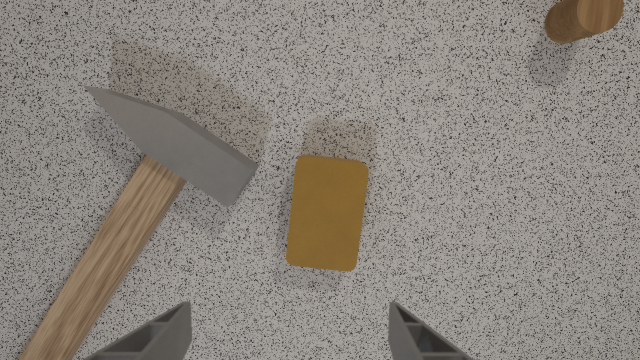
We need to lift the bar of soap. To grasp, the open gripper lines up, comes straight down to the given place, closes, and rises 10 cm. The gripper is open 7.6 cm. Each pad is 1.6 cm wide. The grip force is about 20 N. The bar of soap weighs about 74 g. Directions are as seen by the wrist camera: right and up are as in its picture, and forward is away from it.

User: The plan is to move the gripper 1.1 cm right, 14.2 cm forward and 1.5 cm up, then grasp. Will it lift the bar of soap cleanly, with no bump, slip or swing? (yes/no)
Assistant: yes

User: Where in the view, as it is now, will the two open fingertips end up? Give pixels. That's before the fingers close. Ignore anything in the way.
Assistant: [269, 231] and [369, 231]

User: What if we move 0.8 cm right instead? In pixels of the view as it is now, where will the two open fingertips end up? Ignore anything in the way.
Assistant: [213, 321] and [410, 321]

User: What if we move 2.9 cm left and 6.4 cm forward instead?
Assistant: [178, 278] and [316, 278]

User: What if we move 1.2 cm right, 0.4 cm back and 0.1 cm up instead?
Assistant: [219, 321] and [421, 322]
